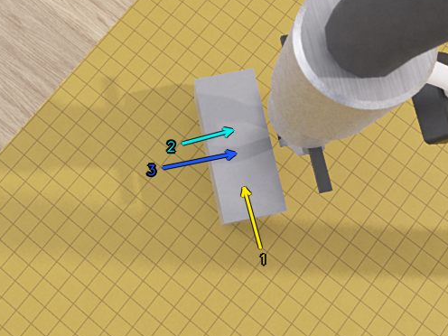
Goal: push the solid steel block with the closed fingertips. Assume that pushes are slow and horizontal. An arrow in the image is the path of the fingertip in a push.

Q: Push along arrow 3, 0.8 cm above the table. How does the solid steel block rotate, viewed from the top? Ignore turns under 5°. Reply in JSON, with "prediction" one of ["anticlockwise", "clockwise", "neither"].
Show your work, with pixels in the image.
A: The push goes from (163, 167) to (234, 153).
In the image, it goes mostly right.
The center of mass is at (236, 149). Projected to the push's height, it's at (234, 154).
The push's line passes through the center of mass.
Pushing right, through the center of mass, slides it with almost no turn.
Answer: {"prediction": "neither"}
